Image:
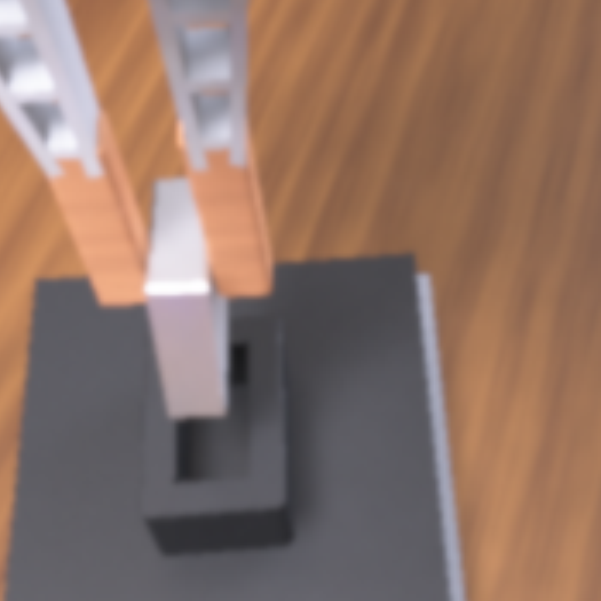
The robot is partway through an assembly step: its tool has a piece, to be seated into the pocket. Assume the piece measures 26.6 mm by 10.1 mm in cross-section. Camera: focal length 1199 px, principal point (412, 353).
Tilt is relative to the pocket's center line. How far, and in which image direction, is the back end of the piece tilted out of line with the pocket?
5° to the right
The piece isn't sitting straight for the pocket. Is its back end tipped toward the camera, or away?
Away
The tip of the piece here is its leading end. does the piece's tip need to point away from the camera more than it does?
yes
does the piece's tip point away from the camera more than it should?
no
